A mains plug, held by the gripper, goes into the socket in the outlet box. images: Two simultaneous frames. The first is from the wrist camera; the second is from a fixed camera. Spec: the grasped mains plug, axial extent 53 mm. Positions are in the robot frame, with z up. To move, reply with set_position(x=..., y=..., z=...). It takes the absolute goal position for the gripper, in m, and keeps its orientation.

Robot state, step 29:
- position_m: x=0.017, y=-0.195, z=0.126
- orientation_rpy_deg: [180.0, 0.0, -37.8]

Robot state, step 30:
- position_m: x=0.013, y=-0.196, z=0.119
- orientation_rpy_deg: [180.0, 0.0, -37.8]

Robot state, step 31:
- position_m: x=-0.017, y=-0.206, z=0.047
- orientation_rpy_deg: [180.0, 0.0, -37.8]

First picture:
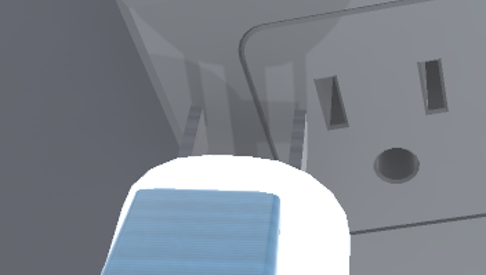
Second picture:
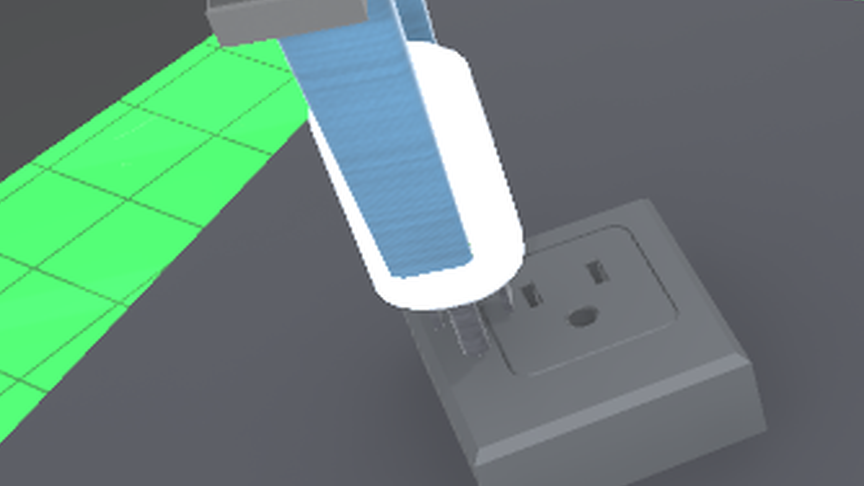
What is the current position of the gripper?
x=-0.017, y=-0.206, z=0.047
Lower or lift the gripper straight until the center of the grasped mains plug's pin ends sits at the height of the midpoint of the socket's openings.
set_position(x=-0.017, y=-0.206, z=0.046)
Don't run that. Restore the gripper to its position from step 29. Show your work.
Now at x=-0.017, y=-0.206, z=0.047
Move by x=0.034, y=0.011, z=0.079
x: -0.017 + 0.034 = 0.017
y: -0.206 + 0.011 = -0.195
z: 0.047 + 0.079 = 0.126
Answer: set_position(x=0.017, y=-0.195, z=0.126)
